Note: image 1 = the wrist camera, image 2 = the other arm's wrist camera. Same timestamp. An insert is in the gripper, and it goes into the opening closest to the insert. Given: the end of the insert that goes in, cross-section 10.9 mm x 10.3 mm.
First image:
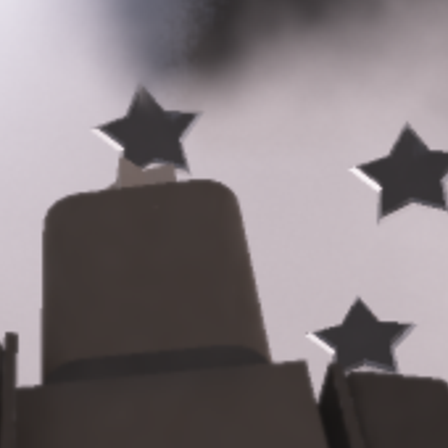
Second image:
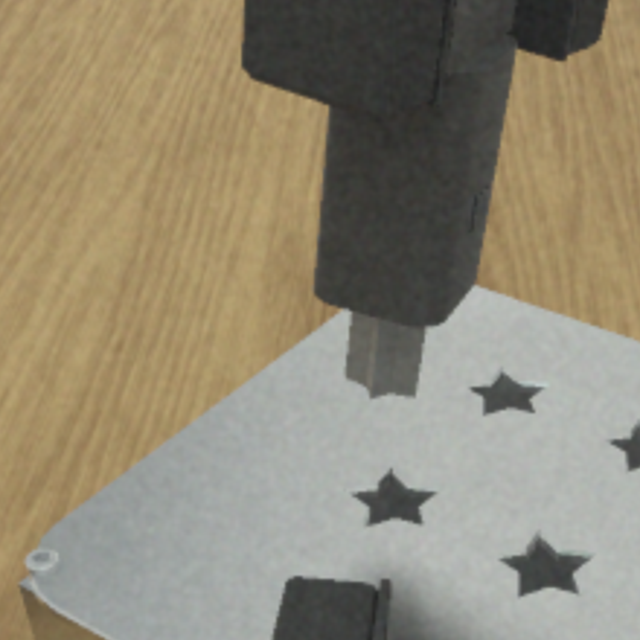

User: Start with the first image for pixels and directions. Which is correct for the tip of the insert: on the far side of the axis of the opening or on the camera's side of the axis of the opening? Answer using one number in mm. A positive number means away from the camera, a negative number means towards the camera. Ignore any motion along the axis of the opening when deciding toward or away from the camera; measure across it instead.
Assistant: -2
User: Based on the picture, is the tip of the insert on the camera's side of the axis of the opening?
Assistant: yes
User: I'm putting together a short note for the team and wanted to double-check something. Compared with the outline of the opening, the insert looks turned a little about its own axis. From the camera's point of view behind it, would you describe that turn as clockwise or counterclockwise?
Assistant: Counterclockwise
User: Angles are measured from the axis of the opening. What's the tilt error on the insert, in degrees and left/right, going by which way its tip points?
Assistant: 8.2° left
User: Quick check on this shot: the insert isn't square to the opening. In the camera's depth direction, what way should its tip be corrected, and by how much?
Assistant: Away from the camera, 2.0°
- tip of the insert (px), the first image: (138, 191)
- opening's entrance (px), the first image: (149, 138)
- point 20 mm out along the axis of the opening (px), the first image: (135, 204)
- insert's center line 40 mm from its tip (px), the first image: (156, 389)
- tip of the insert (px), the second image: (383, 383)
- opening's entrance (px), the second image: (394, 499)
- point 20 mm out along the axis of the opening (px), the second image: (396, 390)
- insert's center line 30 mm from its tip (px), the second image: (411, 174)
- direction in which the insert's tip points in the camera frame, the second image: [-0.12, 0.77, 0.62]
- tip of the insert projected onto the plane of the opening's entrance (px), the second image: (383, 494)
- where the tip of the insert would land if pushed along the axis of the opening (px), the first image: (151, 123)
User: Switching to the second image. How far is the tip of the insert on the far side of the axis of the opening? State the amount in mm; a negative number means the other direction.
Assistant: +1
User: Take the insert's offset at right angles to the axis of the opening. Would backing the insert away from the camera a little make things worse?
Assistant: Yes
